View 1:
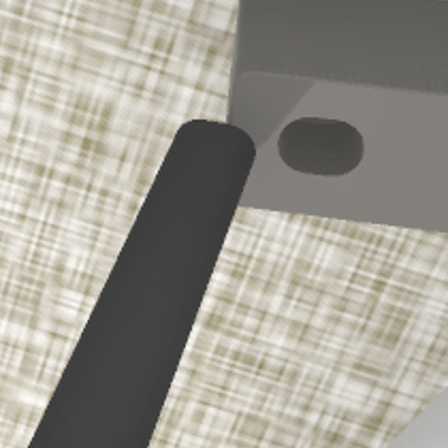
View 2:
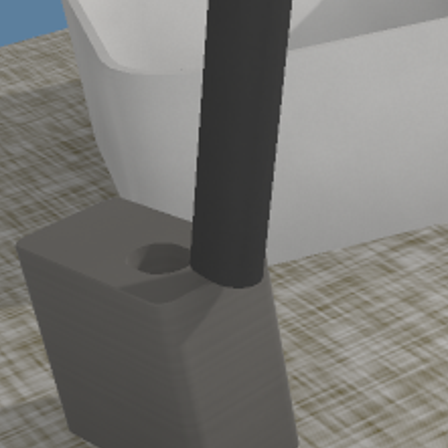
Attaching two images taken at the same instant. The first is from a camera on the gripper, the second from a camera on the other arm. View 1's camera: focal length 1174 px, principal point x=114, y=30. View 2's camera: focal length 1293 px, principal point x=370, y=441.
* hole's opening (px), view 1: x=320, y=146
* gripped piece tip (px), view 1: x=215, y=146
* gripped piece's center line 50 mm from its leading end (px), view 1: x=118, y=375
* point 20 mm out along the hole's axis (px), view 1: x=325, y=213
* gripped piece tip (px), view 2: x=226, y=269
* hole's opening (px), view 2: x=160, y=258
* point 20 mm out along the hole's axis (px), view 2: x=136, y=151
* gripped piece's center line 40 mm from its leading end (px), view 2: x=246, y=36
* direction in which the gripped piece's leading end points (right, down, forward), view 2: [-0.14, 0.81, 0.57]
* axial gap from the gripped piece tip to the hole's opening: 2 mm
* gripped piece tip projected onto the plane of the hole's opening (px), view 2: x=228, y=278
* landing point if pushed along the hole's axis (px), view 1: x=215, y=140
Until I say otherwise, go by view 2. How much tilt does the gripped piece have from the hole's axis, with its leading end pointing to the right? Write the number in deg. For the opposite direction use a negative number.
-14.0
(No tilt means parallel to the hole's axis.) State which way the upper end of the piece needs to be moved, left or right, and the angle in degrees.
Left, 14.0 degrees
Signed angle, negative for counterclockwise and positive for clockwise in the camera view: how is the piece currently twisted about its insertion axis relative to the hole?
-3.1°
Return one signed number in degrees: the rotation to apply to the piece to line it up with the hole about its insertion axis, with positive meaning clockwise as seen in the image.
3.1
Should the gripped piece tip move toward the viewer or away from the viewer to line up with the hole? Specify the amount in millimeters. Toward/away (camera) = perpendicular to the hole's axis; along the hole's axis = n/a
away, 13 mm
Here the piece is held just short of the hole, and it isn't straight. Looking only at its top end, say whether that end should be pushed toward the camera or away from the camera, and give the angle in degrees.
Away from the camera, 3.5°
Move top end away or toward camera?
away
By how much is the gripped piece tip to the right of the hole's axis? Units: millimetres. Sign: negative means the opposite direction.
11
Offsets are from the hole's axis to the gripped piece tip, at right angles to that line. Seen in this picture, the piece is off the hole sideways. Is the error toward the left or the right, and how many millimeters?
Toward the right, 11 mm
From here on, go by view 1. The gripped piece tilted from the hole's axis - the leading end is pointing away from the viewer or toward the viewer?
toward
